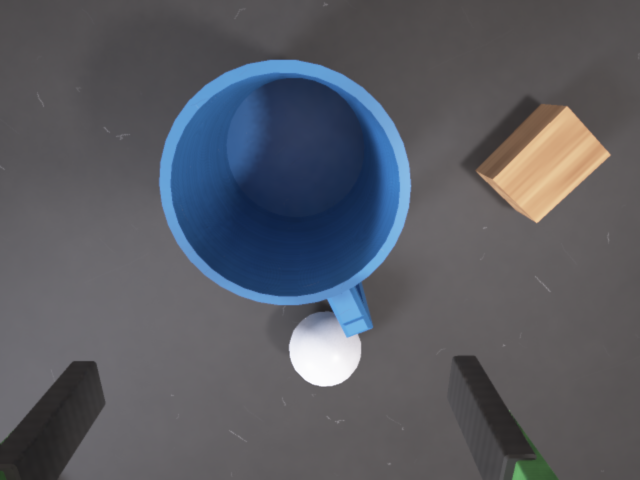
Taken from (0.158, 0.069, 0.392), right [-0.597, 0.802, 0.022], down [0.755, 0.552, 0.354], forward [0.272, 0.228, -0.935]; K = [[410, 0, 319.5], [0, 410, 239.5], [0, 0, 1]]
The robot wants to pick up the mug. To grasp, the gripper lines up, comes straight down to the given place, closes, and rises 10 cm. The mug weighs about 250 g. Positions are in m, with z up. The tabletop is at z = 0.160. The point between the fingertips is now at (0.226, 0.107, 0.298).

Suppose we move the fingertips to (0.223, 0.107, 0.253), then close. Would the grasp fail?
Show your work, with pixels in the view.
Open fingertips: (161, 296) and (417, 293)
Their height above the table: 0.093 m
Way in: clear.
The fingers overlap it by 0.007 m from their tips.
They meet a corner or a slope.
That's too steep for friction to hold.
Answer: Yes
